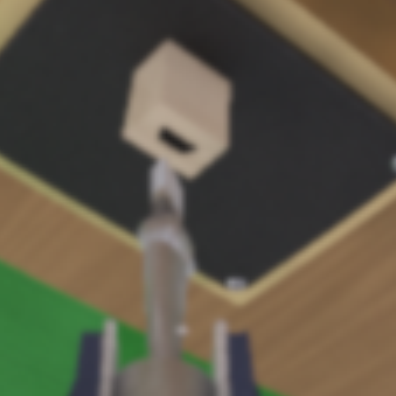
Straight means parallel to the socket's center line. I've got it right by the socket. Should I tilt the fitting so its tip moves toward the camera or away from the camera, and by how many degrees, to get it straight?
Tip toward the camera, 4°

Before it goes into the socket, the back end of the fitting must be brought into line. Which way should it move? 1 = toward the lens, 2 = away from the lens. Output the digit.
2

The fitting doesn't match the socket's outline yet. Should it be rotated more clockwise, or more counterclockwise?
It should be rotated more counterclockwise.

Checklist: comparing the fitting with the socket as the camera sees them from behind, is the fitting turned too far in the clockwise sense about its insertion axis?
Yes

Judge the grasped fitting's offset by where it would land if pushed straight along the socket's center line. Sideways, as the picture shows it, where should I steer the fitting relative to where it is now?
Further right

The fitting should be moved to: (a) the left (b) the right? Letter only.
b

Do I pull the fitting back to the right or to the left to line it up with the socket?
right

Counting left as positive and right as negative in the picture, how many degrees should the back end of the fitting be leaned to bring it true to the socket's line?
4°

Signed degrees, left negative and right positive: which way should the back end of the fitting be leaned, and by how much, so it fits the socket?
-4°
